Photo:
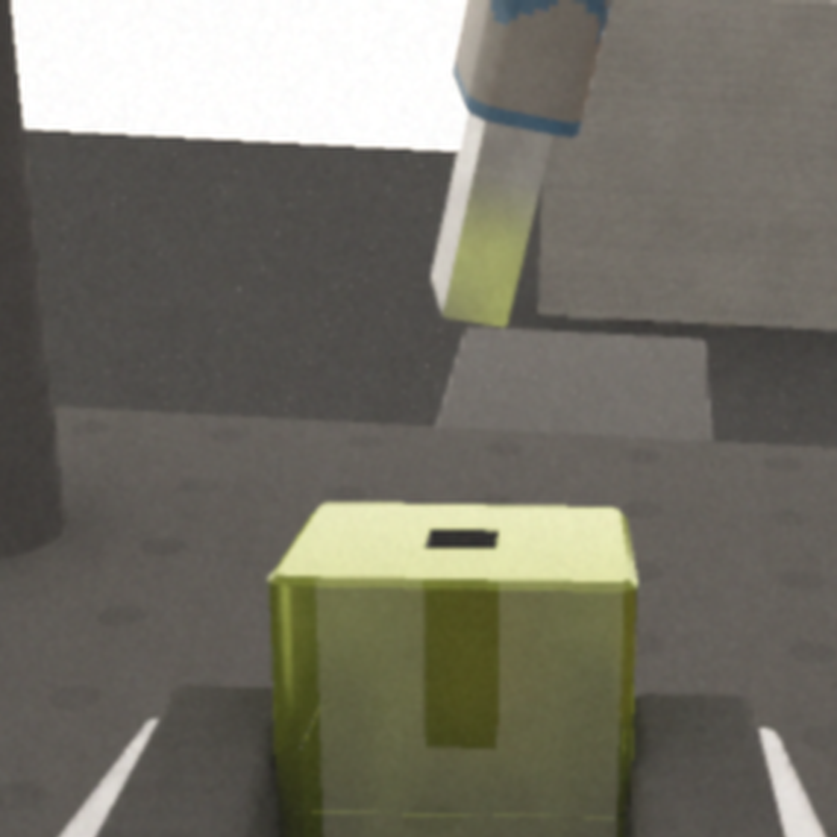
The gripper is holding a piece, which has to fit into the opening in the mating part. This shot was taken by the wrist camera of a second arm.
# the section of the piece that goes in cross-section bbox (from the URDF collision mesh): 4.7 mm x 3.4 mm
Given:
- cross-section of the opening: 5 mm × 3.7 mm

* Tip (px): (467, 303)
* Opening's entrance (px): (462, 538)
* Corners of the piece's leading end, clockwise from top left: (430, 279), (492, 290), (505, 328), (441, 317)
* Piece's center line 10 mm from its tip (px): (511, 114)
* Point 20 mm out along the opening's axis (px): (461, 127)
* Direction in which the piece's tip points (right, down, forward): [-0.25, 0.77, 0.58]
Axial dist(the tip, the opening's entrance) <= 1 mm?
No
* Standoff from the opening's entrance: 11.3 mm
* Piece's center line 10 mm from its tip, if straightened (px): (467, 99)
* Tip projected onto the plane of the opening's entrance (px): (468, 518)
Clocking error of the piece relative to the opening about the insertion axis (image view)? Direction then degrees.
CCW 13 deg
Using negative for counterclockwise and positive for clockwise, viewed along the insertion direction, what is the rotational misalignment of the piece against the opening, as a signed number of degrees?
-13°
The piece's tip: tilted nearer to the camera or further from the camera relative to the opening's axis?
Further
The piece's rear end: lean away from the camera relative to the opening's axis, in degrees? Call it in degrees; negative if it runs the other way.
-18
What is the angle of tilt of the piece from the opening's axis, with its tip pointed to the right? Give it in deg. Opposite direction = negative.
-12
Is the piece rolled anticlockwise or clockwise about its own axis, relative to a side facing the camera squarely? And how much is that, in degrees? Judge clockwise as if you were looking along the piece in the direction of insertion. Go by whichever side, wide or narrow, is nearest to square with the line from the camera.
13 degrees anticlockwise
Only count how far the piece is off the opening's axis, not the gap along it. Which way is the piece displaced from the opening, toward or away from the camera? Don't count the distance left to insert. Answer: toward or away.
away
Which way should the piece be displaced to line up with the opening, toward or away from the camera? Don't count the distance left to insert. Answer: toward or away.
toward
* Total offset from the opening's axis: 5.4 mm
